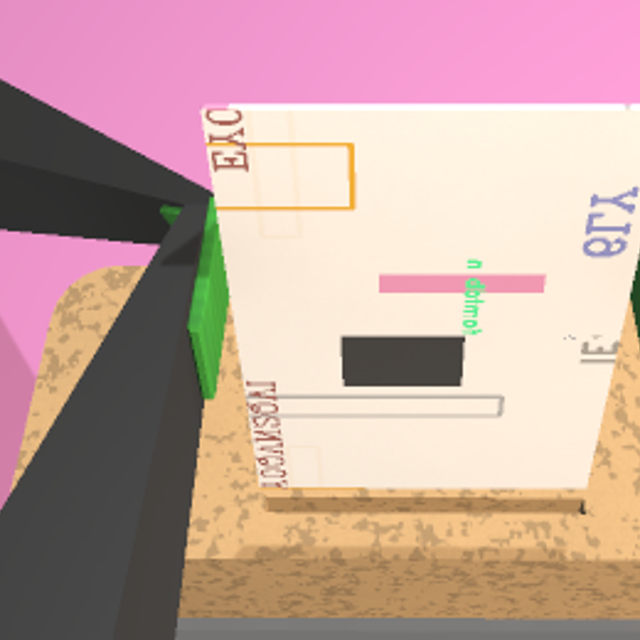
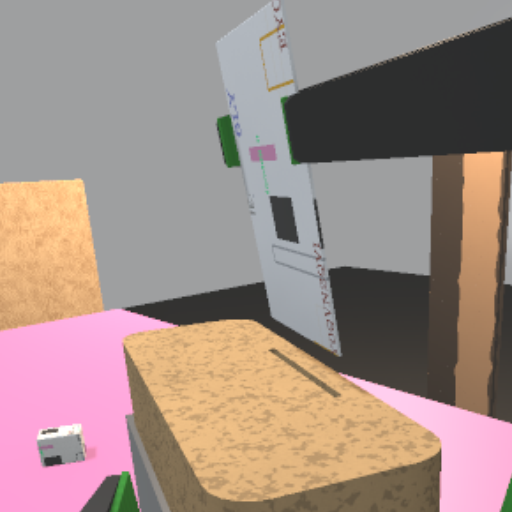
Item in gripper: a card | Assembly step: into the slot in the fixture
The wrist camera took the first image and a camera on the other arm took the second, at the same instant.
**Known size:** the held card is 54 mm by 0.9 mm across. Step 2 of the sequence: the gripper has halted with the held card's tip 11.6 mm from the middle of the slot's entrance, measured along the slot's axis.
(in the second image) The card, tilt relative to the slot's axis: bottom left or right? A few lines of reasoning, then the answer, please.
Bottom at (302, 334)
50 mm back along its center line: (271, 168)
If it were straight, that would be at (294, 164)
The difference has a component of 22.8 px left
At about 3.53 px/mm, that's 22.8 / 3.53 = 6.5 mm
Its rear end leans asin(6.5 / 50) = 7° that way, so its bottom points right
Answer: Right

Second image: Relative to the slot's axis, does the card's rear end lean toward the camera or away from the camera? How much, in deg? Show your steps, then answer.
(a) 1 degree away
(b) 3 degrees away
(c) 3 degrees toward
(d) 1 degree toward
If it were straight, the card would be seen about 75° from end-on
It's seen about 72° from end-on
Its rear end leans 75 - 72 = 3° toward the camera, so its bottom points away from the camera
Answer: c

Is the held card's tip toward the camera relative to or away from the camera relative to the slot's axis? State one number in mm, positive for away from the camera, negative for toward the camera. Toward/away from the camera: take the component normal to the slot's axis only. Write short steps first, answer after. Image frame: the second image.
The second image: bottom at (302, 334), slot at (300, 369)
The first image: bottom at (423, 486), slot at (424, 505)
Let g be the gap along the axis, d the offset away from the second image's camera, and s the offset to the right in the second image
s ≈ 1.1 mm
In the second image it looks 11.0 mm out along the axis: 0.95 g + 0.31 d = 11.0
In the first image it looks -0.6 mm across the axis (right is positive): 0.96 d - 0.27 s = -0.6
Solving: g = 11.7 mm, d = -0.3 mm
Answer: -0.3

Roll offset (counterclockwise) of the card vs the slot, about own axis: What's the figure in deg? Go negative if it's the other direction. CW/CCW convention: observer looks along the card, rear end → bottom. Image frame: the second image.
0

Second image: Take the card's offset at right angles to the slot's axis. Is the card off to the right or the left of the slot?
It's off to the right.

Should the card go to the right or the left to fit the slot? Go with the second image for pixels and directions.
It should go to the left.
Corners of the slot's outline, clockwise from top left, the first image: (265, 496), (583, 498), (585, 513), (264, 512)
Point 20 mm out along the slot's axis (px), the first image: (428, 461)
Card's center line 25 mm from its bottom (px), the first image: (425, 402)
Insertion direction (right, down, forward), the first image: [-0.01, 0.67, 0.75]
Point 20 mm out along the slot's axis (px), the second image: (297, 308)
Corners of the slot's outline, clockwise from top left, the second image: (267, 349), (274, 348), (342, 395), (334, 397)
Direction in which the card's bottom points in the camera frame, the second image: [0.18, 0.90, 0.39]
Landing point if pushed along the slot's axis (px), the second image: (304, 369)
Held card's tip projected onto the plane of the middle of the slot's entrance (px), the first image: (421, 510)

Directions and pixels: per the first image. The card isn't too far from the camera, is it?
No, it isn't.

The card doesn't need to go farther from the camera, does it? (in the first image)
Yes, it does.

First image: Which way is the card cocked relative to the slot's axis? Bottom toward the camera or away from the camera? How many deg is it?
8 degrees toward
